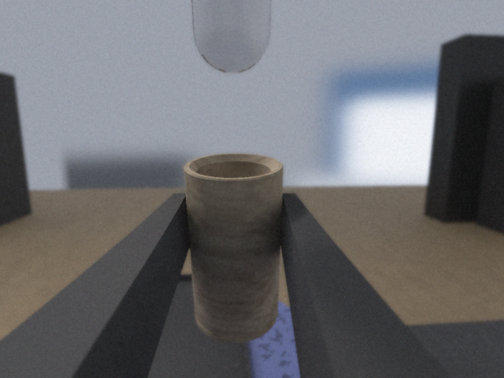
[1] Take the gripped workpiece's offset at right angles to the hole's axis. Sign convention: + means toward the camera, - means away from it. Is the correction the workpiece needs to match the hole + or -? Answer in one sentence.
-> The correction is +.
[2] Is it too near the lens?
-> No
